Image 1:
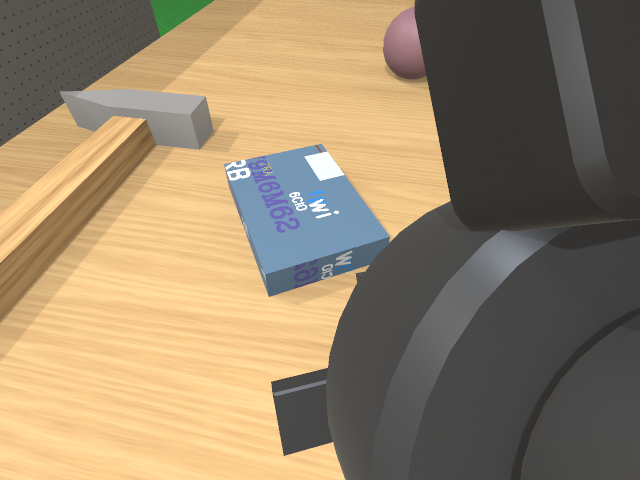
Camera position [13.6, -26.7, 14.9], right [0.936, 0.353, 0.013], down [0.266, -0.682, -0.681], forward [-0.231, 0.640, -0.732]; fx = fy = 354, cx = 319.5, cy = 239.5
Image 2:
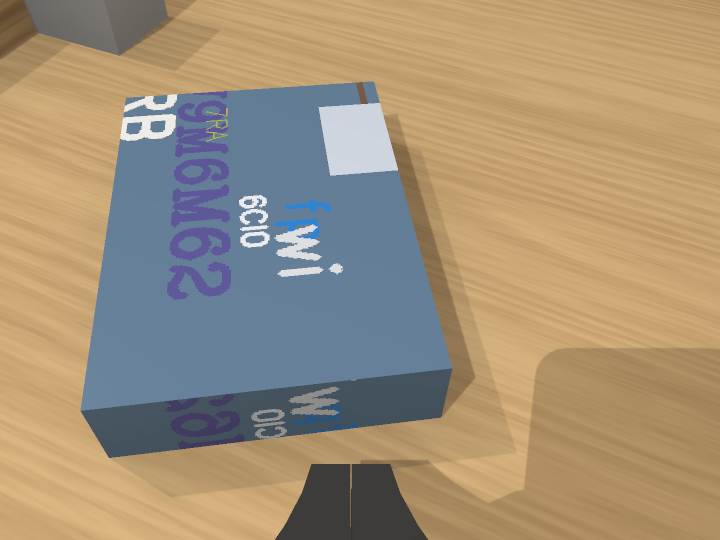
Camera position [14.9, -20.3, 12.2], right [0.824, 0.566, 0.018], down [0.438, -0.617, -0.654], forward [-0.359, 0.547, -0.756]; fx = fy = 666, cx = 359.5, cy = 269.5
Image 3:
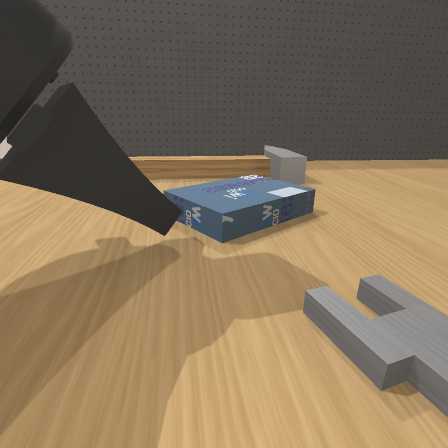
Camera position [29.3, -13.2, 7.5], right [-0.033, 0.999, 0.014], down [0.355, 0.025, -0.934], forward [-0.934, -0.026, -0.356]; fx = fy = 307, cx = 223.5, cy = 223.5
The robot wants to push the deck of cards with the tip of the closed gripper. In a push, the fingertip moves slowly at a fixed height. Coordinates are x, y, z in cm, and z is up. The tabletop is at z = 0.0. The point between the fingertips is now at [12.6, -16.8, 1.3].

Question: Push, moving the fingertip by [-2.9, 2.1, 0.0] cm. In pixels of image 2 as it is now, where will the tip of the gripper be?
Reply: [289, 342]

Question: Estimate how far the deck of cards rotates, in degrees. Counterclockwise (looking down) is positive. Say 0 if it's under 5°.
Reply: 0

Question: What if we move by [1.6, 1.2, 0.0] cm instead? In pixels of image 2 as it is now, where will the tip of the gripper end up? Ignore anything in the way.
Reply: [471, 508]

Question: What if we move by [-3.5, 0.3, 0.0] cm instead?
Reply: [208, 390]

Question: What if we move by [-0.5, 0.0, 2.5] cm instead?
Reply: [325, 424]

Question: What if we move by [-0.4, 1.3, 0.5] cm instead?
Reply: [376, 427]

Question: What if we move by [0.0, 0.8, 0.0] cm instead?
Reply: [378, 471]
